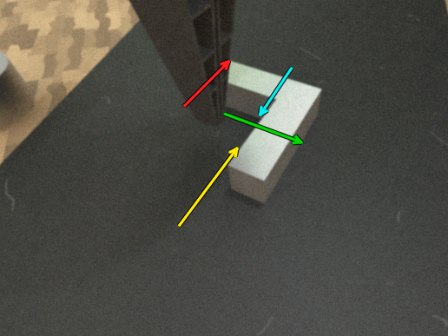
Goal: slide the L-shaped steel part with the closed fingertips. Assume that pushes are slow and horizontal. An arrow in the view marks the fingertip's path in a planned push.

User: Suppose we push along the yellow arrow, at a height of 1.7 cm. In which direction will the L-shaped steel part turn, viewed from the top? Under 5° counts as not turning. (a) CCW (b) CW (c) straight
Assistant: c
